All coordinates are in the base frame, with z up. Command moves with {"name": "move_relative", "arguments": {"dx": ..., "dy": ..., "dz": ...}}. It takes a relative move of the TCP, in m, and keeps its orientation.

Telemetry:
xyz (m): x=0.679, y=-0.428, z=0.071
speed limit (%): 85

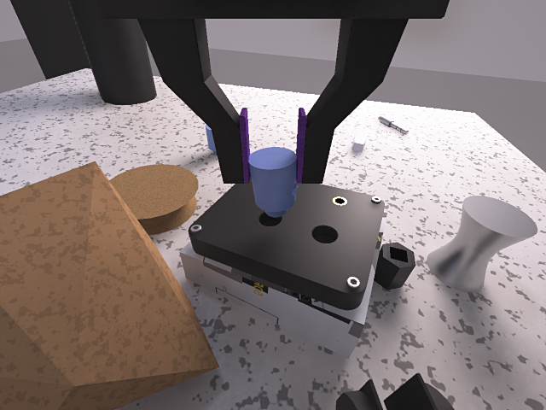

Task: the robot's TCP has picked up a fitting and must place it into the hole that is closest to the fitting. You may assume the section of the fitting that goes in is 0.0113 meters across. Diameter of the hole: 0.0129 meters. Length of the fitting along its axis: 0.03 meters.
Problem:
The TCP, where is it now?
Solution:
x=0.679, y=-0.428, z=0.071
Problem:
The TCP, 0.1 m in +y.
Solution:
{"name": "move_relative", "arguments": {"dx": 0.000, "dy": 0.100, "dz": 0.000}}
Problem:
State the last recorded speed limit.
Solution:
85%
